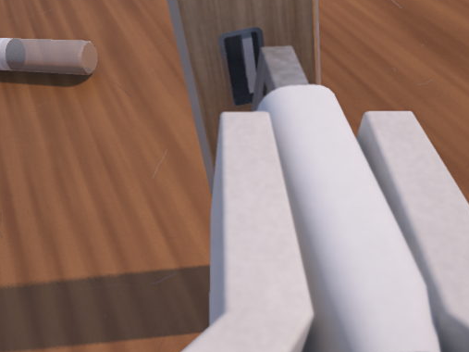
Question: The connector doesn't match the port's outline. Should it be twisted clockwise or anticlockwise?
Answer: anticlockwise
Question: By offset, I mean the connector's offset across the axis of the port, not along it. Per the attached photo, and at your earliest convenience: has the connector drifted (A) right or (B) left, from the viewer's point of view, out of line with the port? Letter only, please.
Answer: A
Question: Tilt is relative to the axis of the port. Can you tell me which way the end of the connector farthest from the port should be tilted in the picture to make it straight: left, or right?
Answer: Left
